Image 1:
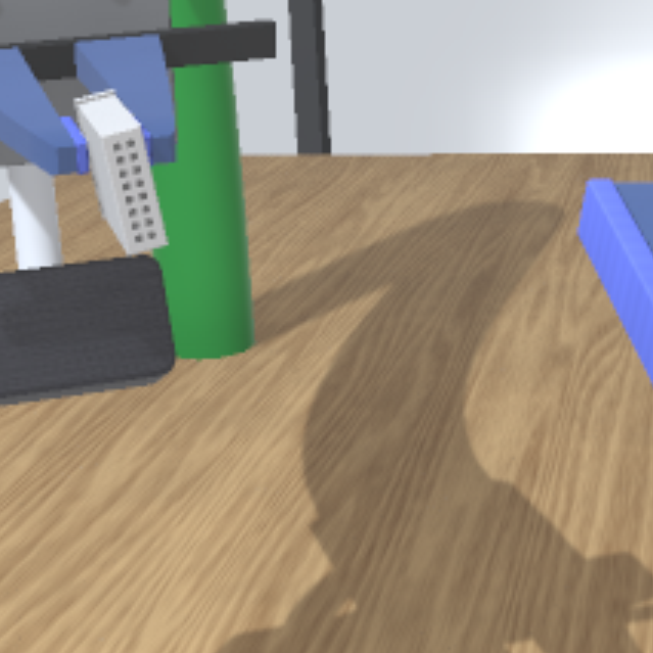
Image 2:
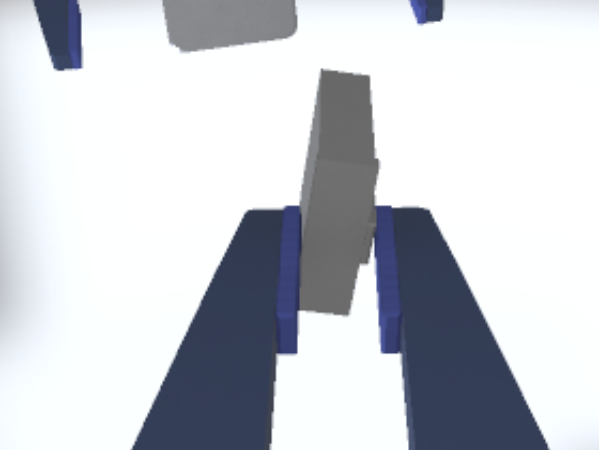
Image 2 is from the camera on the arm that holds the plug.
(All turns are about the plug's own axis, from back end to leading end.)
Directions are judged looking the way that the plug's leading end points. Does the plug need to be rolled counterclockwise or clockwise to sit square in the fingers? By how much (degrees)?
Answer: counterclockwise, 9.3°
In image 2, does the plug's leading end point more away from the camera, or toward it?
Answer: away
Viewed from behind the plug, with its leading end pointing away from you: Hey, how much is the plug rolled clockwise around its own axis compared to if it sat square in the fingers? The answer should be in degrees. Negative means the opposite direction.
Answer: 9.3
